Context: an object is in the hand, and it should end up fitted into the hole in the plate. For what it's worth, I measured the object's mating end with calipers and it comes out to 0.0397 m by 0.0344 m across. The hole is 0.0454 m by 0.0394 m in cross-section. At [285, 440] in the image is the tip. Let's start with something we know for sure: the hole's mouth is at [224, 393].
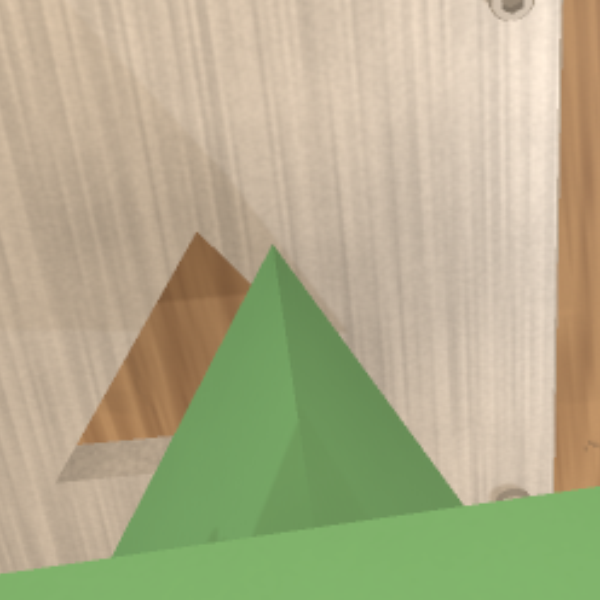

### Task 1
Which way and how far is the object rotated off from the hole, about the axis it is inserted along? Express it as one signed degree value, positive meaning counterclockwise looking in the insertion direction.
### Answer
-3°

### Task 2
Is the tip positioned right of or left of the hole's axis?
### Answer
Right

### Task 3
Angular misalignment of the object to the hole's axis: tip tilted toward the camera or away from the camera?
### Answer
Away

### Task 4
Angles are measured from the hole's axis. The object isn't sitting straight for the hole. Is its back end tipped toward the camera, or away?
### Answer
Toward

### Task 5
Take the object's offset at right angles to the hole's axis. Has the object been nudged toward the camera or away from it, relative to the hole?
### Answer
Toward it

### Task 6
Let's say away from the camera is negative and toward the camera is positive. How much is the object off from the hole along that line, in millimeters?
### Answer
+7 mm

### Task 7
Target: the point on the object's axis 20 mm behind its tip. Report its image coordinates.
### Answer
[302, 574]

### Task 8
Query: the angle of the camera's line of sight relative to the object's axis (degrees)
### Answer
34°

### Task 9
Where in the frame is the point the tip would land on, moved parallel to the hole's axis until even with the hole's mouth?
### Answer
[285, 349]

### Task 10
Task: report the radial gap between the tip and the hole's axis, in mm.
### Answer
10 mm
